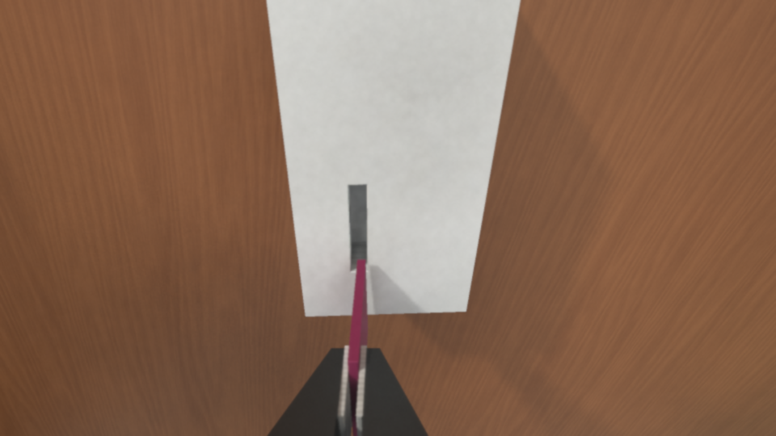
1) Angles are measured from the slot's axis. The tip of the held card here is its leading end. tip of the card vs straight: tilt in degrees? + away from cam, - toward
+3°
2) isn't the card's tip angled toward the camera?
no
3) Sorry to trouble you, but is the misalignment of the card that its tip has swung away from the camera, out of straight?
Yes
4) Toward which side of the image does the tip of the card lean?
Right
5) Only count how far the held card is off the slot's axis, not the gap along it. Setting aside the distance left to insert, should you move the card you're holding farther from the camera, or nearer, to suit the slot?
Nearer
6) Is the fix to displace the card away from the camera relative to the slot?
No
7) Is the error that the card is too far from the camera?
Yes
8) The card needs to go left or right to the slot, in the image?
Left
